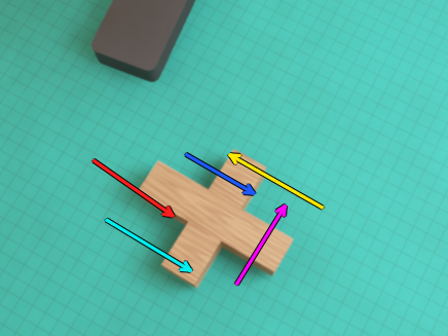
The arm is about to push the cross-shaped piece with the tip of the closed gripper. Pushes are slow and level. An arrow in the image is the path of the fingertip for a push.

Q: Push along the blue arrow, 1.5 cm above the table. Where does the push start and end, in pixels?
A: From (186, 154) to (253, 193)

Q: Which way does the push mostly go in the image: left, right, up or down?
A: right

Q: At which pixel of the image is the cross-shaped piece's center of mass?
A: (215, 218)

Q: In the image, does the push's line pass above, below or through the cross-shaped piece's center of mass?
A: Above it

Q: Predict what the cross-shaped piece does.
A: It slides, and turns clockwise by about 30° (seen from above).
